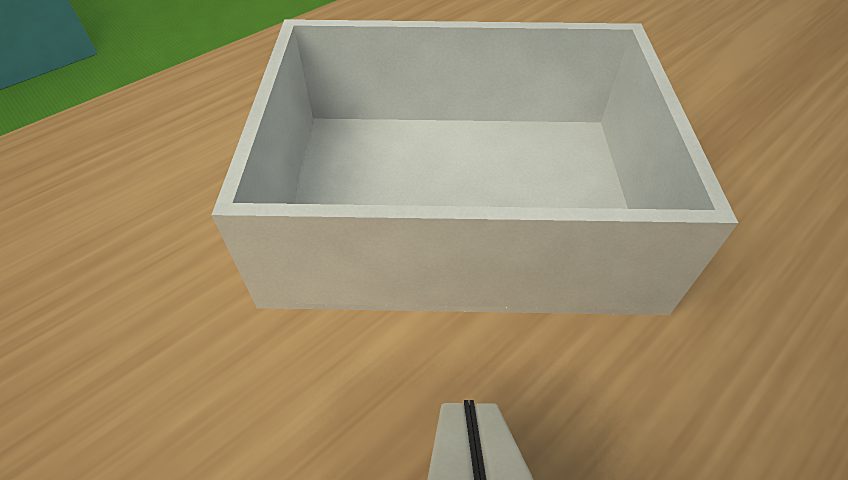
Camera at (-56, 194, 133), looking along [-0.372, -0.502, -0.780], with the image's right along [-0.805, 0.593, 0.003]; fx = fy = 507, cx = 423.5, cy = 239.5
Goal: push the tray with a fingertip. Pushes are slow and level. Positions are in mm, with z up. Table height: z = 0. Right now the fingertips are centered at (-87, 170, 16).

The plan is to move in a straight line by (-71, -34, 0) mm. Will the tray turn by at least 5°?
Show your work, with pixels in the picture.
The push goes from (467, 433) to (574, 206).
In the picture, it goes mostly up.
The center of mass is at (461, 169).
The push's line passes right of the center of mass.
Pushing up, right of the center of mass, turns it counterclockwise.
Answer: Yes.
